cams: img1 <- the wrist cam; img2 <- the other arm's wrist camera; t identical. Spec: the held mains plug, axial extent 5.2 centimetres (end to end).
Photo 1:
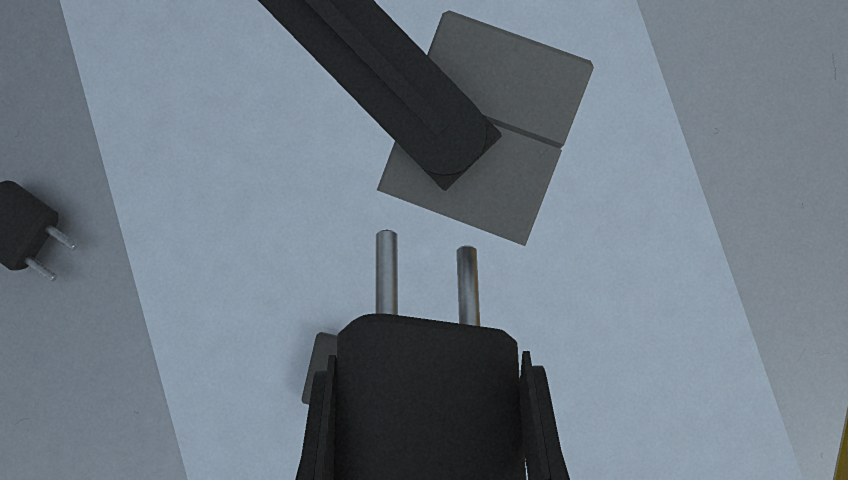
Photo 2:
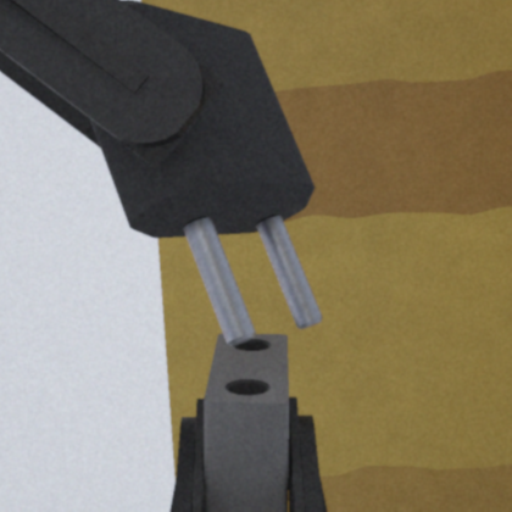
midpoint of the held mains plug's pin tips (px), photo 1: (427, 240)
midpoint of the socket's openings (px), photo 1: (451, 218)
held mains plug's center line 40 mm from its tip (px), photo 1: (432, 440)
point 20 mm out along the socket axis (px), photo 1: (416, 311)
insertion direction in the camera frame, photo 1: [0.35, -0.93, -0.04]
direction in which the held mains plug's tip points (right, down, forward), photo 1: [-0.02, -0.93, 0.37]
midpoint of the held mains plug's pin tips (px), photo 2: (279, 333)
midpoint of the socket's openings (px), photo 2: (249, 364)
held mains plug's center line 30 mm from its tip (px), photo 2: (207, 153)
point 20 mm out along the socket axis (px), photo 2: (250, 236)
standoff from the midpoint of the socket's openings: 6.1 mm
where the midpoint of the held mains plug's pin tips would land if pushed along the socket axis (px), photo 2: (278, 372)
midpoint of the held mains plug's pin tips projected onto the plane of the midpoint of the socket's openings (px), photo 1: (438, 213)
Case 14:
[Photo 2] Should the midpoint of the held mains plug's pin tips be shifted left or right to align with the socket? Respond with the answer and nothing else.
left
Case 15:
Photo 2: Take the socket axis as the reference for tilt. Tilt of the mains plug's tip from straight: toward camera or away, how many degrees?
Toward, 24.1°
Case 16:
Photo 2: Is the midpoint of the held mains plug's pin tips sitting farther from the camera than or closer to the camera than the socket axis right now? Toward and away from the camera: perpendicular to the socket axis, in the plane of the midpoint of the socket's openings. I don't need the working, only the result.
closer
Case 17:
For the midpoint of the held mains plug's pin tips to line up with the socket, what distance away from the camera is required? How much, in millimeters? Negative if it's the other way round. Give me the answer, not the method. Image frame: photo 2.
3.2
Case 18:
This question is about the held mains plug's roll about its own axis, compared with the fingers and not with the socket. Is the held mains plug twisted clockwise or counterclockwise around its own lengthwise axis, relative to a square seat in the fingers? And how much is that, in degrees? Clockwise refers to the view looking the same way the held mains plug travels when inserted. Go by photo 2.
clockwise, 30.5°
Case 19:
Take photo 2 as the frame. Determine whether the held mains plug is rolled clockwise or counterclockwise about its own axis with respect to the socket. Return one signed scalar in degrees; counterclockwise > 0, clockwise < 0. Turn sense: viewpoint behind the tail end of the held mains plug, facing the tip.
-30.5
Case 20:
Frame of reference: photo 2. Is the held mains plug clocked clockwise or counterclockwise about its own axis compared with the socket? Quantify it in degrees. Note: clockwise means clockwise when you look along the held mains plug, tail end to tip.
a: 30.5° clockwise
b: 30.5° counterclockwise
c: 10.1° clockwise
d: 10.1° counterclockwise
a
